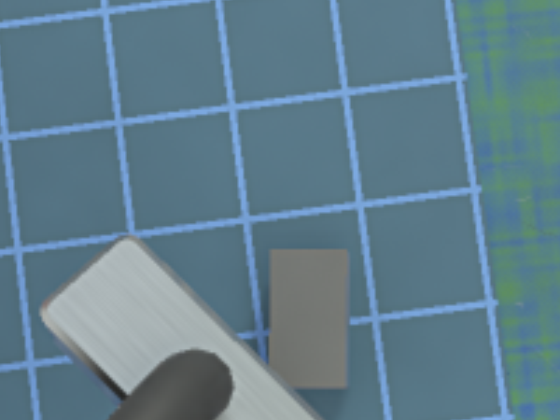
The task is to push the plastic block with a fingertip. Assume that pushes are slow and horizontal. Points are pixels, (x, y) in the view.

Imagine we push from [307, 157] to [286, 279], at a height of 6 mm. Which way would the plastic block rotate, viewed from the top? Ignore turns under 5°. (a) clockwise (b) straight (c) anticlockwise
c
